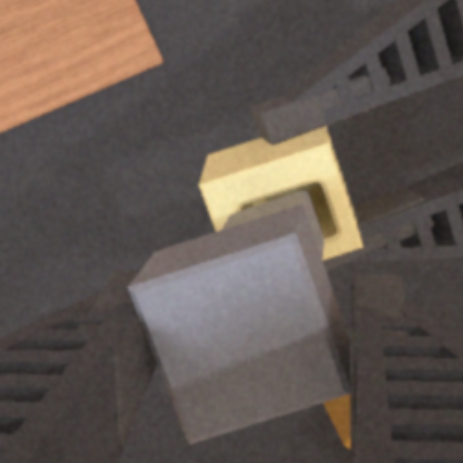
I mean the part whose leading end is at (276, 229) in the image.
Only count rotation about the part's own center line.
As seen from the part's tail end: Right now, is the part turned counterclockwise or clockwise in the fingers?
Counterclockwise

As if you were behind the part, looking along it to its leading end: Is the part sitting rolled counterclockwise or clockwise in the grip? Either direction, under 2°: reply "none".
Counterclockwise

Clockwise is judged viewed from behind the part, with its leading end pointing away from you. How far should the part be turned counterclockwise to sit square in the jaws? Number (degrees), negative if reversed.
-20
